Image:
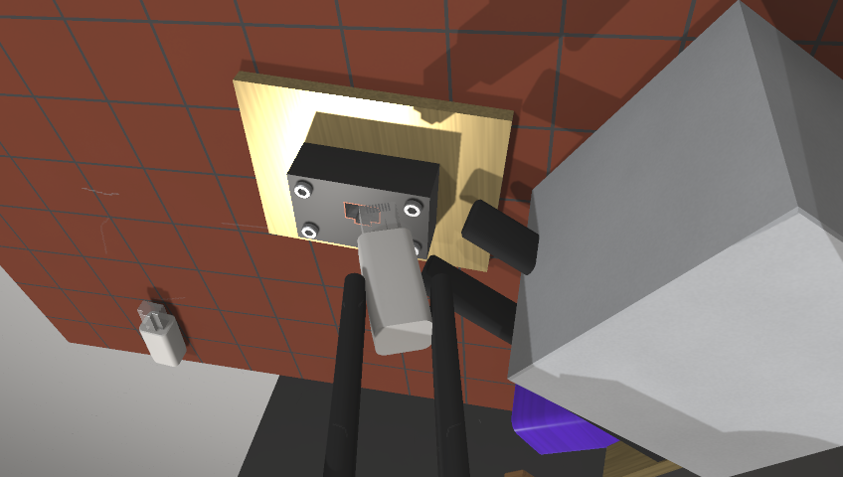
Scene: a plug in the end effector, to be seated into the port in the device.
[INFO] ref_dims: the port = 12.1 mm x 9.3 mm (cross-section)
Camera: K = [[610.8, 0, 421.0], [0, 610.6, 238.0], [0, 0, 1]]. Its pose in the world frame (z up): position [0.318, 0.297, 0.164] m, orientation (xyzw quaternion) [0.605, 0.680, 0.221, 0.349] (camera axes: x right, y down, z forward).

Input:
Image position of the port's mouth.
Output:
(362, 212)
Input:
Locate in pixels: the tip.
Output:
(377, 210)
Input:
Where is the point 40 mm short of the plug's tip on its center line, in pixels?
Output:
(398, 310)
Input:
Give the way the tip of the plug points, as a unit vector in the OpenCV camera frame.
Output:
[-0.20, -0.73, 0.66]
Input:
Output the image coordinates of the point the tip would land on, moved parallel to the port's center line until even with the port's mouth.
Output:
(384, 191)
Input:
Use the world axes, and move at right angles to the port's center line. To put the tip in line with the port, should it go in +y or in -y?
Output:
-y
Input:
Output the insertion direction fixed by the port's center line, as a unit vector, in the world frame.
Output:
[0.00, 0.00, -1.00]
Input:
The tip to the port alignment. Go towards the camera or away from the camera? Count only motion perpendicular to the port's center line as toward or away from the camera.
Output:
away
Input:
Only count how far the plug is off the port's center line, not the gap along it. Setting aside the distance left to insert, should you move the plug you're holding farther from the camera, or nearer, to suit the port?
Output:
Farther
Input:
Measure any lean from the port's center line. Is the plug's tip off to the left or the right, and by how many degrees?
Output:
The left, 22°
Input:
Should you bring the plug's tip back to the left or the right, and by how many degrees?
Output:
The right, 22°
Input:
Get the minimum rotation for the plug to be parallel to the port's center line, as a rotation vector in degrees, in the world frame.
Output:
[23, 1, 0]
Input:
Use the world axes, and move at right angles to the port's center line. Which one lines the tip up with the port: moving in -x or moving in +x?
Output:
+x
